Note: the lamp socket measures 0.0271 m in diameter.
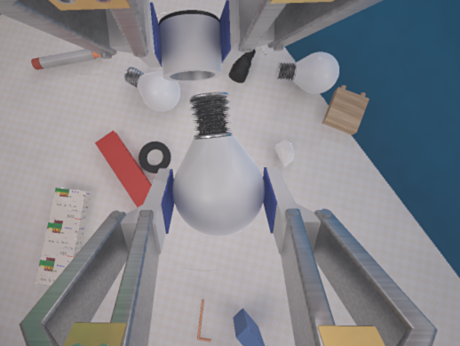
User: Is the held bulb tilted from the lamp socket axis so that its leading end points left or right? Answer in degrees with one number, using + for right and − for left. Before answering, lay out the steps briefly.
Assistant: Leading end at [208, 95]
50 mm back along its center line: [216, 174]
If it were straight, that would be at [213, 174]
The difference has a component of 3.5 px right
At about 1.54 px/mm, that's 3.5 / 1.54 = 2.3 mm
Its tail end leans asin(2.3 / 50) = 3° that way, so its leading end points left
=> -3

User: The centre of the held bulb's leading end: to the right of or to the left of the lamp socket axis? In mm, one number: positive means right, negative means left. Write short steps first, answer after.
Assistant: Leading end at [208, 95], lamp socket at [192, 76]
Gap along the axis ≈ 10.9 mm
Pushed straight in, it lands at [207, 77]
Its miss has a component of 15.2 px right
Scale that way ≈ 1.66 px/mm
Offset = 15.2 / 1.66 = 9.2 mm
=> 9.2

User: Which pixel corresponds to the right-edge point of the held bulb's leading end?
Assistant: [227, 93]

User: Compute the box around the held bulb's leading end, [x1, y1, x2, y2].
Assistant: [190, 92, 227, 98]

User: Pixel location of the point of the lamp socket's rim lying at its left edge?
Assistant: [169, 77]

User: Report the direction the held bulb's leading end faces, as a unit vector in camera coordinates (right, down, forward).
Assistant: [-0.10, -0.98, -0.14]

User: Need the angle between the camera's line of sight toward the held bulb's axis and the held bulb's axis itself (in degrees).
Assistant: 83°

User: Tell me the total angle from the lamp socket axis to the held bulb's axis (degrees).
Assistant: 3°
